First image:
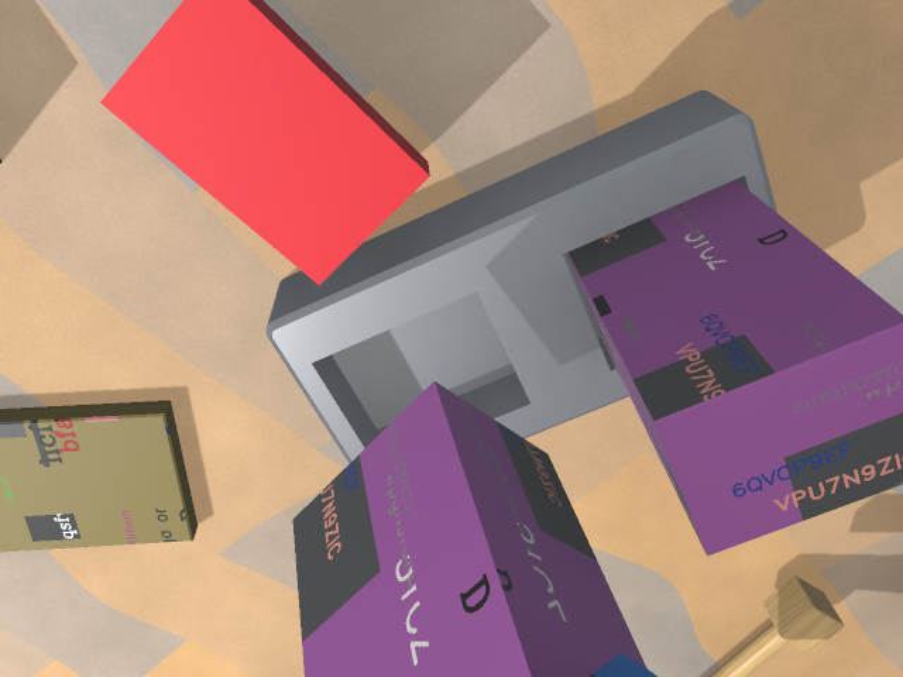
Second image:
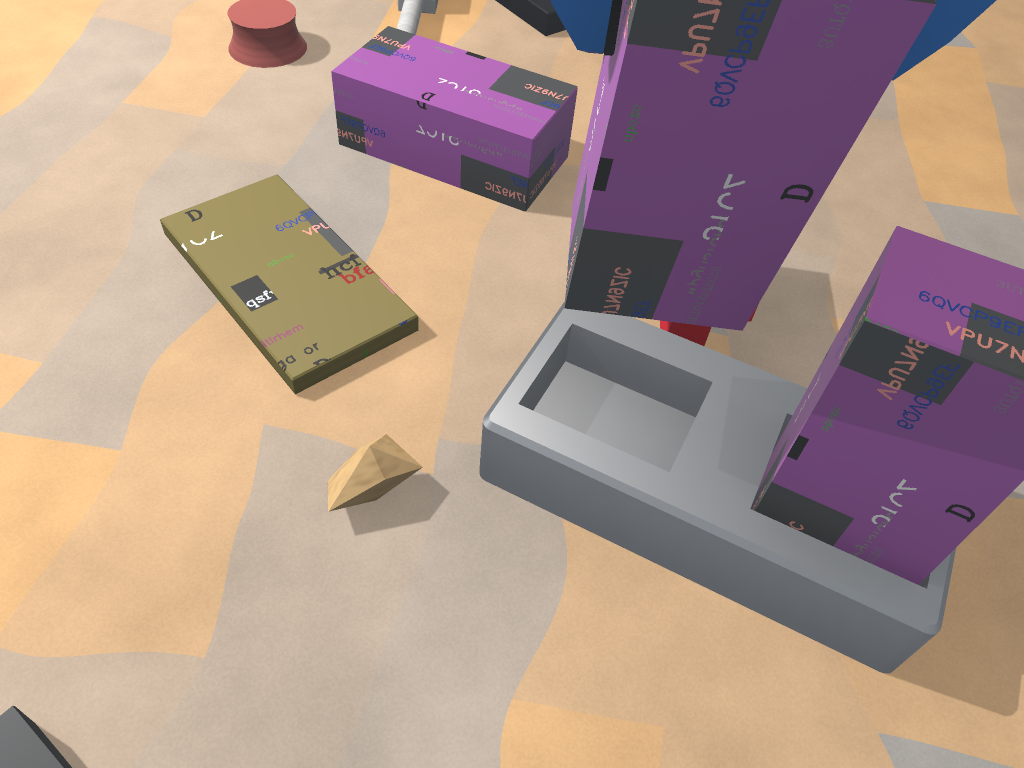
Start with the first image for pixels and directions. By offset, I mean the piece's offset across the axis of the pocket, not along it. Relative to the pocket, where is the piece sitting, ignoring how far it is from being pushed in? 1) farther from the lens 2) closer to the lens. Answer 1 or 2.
2

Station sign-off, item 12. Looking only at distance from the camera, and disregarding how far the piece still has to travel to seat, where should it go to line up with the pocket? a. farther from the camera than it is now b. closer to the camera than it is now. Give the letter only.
a

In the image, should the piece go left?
No

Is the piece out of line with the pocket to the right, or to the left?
left

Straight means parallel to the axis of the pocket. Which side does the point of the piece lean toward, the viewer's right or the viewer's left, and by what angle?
The viewer's left, 8°

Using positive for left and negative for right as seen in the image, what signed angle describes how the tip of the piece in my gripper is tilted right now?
8°

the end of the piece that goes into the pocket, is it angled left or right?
left

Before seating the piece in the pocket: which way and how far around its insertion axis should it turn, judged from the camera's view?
clockwise 23°

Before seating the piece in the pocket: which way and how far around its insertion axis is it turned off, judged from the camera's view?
counterclockwise 23°

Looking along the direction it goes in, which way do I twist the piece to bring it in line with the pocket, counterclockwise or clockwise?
Twist it 23° clockwise.

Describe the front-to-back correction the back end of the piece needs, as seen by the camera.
Leaning toward the camera

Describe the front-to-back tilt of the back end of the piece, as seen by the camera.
Leaning away from the camera
